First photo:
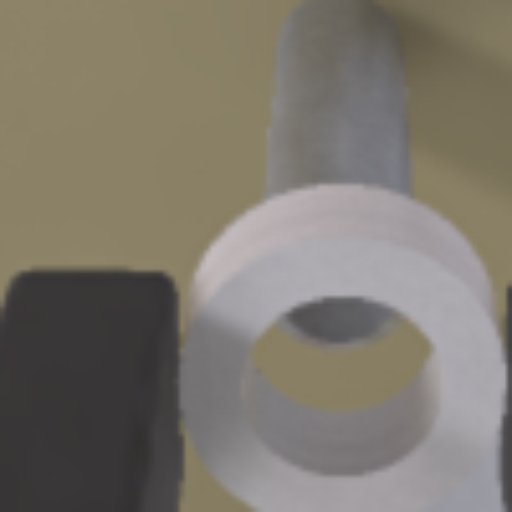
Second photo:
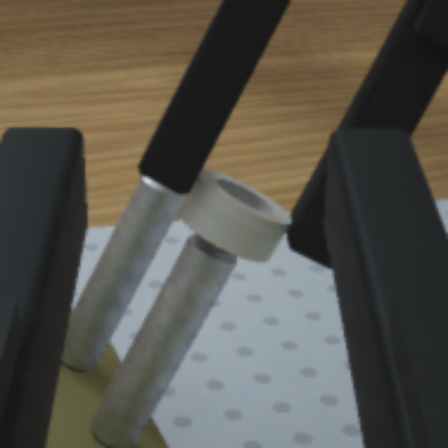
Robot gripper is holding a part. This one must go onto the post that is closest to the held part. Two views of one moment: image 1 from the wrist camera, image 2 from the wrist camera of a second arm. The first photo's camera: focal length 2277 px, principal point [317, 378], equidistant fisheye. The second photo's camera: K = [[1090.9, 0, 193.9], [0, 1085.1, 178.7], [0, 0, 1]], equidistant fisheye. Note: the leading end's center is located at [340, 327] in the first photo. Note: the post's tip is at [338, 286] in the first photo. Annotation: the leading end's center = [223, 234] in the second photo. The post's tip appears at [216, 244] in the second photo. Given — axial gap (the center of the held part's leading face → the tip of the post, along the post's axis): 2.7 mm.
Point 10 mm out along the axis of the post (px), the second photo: [240, 199]
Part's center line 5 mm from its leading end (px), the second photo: [235, 212]
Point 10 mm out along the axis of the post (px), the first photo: [337, 355]
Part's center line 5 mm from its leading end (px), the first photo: [341, 361]
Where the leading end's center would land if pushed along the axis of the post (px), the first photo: [340, 308]
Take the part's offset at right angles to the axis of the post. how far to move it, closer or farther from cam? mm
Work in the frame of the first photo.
closer, 1.6 mm
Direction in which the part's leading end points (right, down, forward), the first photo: [-0.01, -0.45, 0.89]
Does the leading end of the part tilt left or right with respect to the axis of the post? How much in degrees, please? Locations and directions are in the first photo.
1° left
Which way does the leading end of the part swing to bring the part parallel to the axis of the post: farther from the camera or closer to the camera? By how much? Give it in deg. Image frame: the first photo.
1° closer
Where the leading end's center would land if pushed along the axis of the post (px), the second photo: [216, 246]
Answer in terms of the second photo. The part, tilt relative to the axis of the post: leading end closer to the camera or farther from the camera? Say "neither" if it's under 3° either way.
neither
